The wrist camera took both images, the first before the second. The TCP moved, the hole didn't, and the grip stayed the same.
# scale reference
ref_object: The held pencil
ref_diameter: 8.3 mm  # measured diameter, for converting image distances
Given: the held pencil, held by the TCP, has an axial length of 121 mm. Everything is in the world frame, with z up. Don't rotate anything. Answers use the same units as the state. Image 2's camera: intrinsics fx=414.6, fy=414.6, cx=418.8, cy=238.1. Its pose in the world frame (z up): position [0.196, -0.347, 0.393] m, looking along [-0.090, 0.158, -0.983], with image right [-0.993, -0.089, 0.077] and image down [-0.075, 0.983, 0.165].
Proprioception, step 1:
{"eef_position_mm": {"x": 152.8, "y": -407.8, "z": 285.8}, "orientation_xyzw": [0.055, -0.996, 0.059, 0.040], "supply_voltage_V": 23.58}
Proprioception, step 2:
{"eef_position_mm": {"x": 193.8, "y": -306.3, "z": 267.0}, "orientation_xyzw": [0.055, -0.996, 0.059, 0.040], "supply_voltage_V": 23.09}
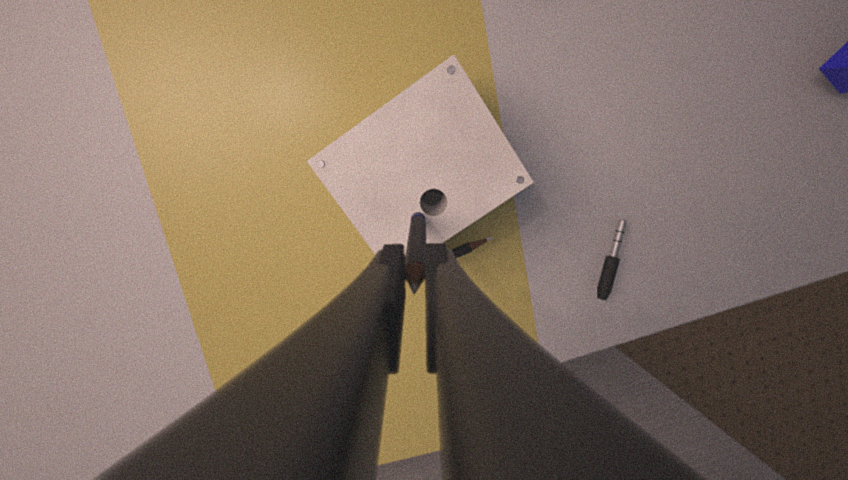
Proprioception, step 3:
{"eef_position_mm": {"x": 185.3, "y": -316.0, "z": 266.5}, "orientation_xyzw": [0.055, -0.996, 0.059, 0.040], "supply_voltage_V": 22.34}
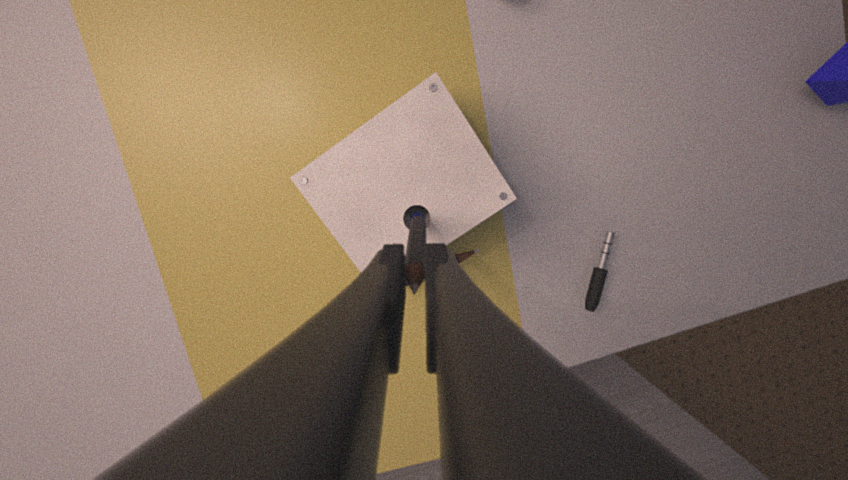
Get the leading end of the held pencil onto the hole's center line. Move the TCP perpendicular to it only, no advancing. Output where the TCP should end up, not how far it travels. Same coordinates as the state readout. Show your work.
Now at {"x": 185.3, "y": -316.0, "z": 266.5}
Move by {"x": 0.7, "y": -0.1, "z": 0.0}
x: 185.3 + 0.7 = 186.0
y: -316.0 - 0.1 = -316.1
z: 266.5 + 0.0 = 266.5
Answer: {"x": 186.0, "y": -316.1, "z": 266.5}
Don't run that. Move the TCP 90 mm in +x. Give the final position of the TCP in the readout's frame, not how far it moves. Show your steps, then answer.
Now at {"x": 185.3, "y": -316.0, "z": 266.5}
Move by {"x": 90.0, "y": 0.0, "z": 0.0}
x: 185.3 + 90.0 = 275.3
y: -316.0 + 0.0 = -316.0
z: 266.5 + 0.0 = 266.5
Answer: {"x": 275.3, "y": -316.0, "z": 266.5}
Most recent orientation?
[0.055, -0.996, 0.059, 0.040]
